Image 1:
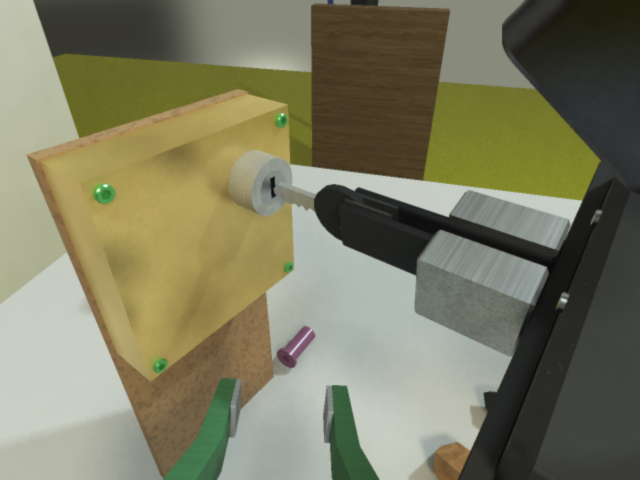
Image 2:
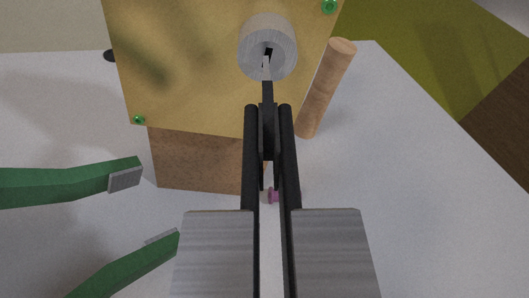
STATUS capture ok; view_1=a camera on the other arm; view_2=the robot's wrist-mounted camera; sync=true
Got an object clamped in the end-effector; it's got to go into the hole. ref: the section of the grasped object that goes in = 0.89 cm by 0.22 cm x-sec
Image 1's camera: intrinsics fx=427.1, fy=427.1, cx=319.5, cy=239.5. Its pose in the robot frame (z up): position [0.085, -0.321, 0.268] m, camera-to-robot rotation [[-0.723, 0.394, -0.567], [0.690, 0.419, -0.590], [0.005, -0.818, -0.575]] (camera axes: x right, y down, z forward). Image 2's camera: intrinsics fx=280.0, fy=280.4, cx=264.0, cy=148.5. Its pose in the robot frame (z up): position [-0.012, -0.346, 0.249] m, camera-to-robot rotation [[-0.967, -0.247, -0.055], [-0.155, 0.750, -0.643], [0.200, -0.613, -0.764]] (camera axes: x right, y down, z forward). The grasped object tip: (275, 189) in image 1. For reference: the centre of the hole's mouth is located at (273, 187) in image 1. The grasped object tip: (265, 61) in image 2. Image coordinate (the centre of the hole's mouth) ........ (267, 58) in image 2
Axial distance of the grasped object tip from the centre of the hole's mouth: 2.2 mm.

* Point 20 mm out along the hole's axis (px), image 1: (310, 202)
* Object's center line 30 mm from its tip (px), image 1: (335, 212)
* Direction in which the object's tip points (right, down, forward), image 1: [-0.81, -0.34, 0.48]
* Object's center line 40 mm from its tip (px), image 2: (267, 135)
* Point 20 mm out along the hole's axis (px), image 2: (267, 89)
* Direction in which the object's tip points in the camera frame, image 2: [-0.02, -0.78, 0.62]
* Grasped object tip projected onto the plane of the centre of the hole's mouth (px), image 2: (265, 57)
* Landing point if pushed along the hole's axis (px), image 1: (271, 188)

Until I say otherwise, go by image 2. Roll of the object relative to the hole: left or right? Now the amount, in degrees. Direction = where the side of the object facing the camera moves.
Left, 12 degrees

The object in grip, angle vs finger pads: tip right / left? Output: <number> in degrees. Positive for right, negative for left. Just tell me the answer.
0

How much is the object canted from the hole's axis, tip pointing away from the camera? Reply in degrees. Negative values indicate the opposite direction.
0
